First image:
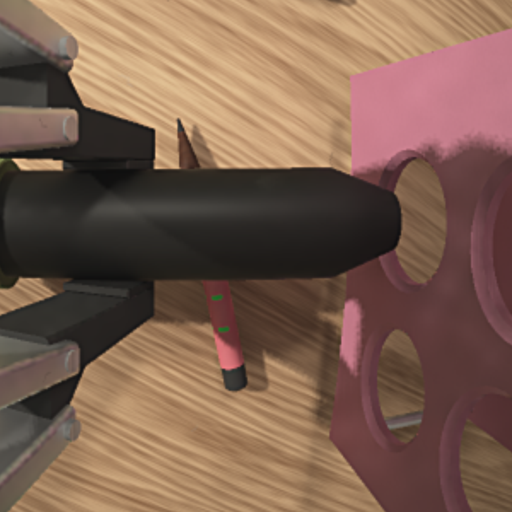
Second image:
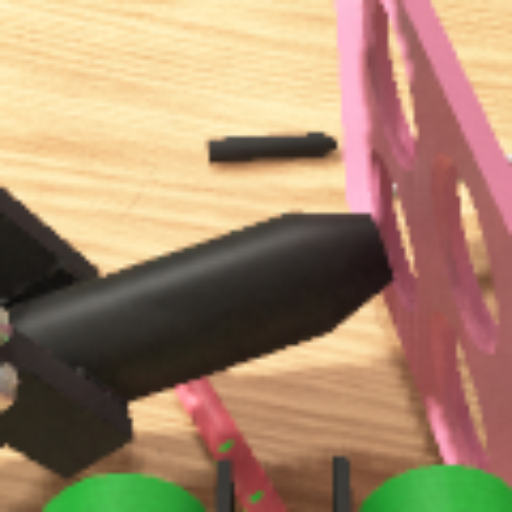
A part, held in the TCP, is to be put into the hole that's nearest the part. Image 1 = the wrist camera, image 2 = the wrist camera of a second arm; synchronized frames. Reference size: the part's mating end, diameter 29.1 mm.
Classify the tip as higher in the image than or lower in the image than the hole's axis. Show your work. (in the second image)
Tip at (382, 247), hole at (391, 231)
Gap along the axis ≈ 2.4 mm
Pushed straight in, it lands at (392, 245)
Its miss has a component of 13.6 px toward the bottom of the picture
Scale that way ≈ 4.41 px/mm
Offset = 13.6 / 4.41 = 3.1 mm
Answer: Lower

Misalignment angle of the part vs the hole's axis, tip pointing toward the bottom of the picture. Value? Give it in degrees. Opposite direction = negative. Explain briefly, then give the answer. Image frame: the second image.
Tip at (382, 247)
50 mm back along its center line: (172, 319)
If it were straight, that would be at (166, 300)
The difference has a component of 20.8 px toward the bottom of the picture
At about 4.48 px/mm, that's 20.8 / 4.48 = 4.6 mm
Its rear end leans asin(4.6 / 50) = 5° that way, so its tip points toward the top of the picture
Answer: -5

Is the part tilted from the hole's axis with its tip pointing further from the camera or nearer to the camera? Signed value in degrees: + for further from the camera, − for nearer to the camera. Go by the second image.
-6

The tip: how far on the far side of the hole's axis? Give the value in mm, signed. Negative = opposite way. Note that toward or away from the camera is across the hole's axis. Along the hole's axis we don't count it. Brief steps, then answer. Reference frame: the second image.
The second image: tip at (382, 247), hole at (391, 231)
The first image: tip at (390, 220), hole at (406, 221)
Let g be the gap along the axis, d the offset away from the second image's camera, and s the offset downward in the second image
s ≈ 3.1 mm
In the second image it looks 3.0 mm out along the axis: 0.98 g + 0.18 d = 3.0
In the first image it looks -0.3 mm across the axis (down is positive): -0.73 d + 0.68 s = -0.3
Solving: g = 2.5 mm, d = 3.3 mm
Answer: 3.3
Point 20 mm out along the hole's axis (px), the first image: (340, 224)
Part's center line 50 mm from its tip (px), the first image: (209, 224)
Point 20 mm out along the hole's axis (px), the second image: (306, 251)
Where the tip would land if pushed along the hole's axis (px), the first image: (398, 220)
